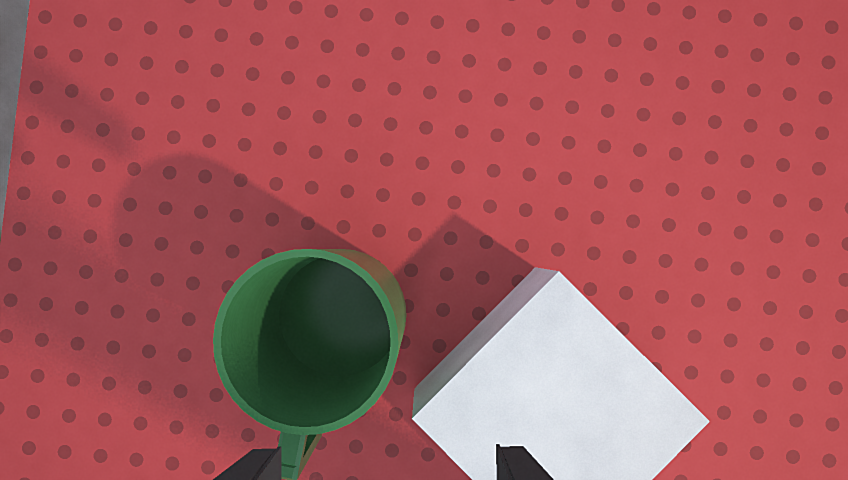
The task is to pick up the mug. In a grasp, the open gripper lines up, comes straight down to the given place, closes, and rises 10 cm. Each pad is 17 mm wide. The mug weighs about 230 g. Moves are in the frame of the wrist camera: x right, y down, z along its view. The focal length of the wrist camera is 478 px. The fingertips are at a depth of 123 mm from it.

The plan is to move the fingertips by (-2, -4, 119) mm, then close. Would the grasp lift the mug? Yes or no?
Yes

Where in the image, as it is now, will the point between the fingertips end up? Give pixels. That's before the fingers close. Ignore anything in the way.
(401, 352)

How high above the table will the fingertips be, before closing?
62 mm

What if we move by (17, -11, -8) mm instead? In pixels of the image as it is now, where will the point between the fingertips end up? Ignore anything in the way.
(456, 450)
